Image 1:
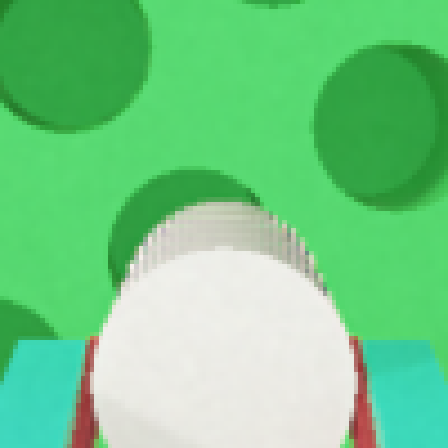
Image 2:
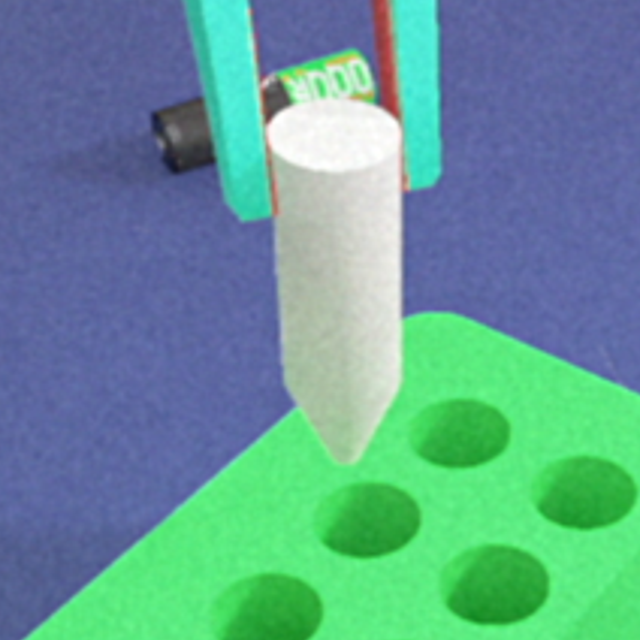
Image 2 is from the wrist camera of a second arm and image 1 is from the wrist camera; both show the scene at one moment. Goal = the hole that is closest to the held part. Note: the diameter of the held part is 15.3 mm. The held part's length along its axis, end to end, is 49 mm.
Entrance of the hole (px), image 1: [193, 254]
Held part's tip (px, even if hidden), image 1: [224, 277]
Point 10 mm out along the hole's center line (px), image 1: [198, 266]
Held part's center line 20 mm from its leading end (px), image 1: [224, 311]
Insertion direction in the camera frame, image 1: [-0.07, 0.06, 1.00]
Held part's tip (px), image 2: [345, 456]
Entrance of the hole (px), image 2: [367, 519]
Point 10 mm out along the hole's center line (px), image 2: [362, 467]
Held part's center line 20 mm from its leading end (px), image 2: [341, 337]
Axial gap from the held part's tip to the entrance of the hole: 12.4 mm
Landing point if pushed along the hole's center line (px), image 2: [352, 520]
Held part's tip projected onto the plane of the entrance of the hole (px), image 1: [215, 261]

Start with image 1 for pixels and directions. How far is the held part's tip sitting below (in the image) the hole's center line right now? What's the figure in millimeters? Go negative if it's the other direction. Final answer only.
0.7

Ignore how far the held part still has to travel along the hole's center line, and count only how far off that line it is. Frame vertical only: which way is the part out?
Toward the bottom

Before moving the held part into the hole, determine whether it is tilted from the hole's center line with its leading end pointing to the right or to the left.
Right
